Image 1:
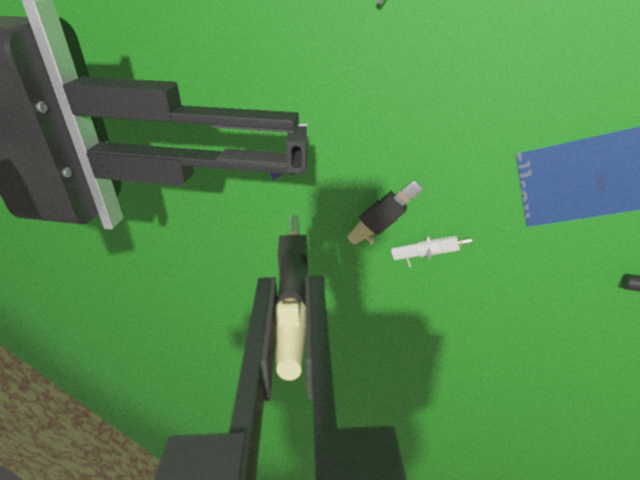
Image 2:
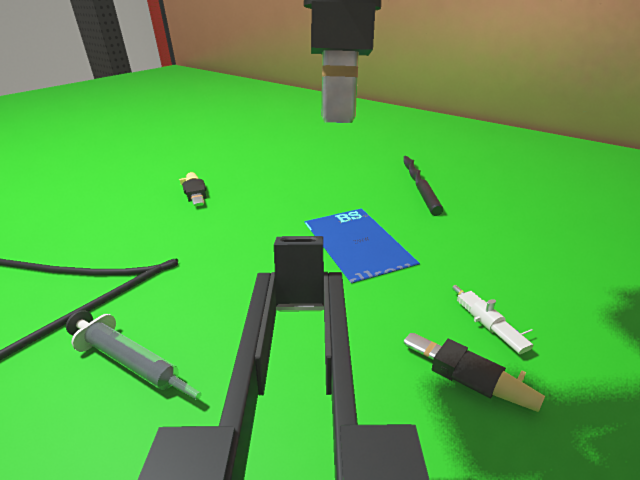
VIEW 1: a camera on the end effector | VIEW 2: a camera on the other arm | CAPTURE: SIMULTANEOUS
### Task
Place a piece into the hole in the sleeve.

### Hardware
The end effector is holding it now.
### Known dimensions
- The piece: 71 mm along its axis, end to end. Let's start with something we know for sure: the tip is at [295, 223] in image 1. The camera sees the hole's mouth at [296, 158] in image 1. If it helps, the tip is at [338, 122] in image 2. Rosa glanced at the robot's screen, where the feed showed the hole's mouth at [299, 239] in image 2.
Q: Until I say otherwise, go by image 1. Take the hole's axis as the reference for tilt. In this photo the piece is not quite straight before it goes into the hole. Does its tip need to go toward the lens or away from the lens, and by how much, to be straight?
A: Away from the lens, 2°
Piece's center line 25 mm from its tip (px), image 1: [293, 262]
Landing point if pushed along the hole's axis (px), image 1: [299, 182]
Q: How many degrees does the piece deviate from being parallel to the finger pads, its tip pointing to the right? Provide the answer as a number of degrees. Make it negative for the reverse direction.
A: +1
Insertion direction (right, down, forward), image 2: [0.01, 0.96, 0.29]
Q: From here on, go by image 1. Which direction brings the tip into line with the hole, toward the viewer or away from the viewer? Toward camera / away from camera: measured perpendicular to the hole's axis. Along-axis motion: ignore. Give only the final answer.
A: Toward
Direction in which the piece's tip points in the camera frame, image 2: [-0.03, 0.96, 0.27]
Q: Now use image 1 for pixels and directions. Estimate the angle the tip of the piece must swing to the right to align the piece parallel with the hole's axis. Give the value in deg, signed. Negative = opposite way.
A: +1
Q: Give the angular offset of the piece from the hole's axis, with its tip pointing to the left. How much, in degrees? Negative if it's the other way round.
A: +1
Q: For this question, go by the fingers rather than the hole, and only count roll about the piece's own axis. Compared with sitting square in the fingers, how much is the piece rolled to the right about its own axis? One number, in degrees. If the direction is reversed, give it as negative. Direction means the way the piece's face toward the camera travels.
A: 0
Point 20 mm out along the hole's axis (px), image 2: [297, 177]
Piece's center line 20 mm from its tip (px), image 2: [340, 50]
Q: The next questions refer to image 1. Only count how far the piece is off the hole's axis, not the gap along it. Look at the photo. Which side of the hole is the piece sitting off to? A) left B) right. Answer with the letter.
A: B
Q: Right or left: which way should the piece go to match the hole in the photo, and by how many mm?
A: Left, 2 mm
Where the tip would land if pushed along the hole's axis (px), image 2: [337, 238]
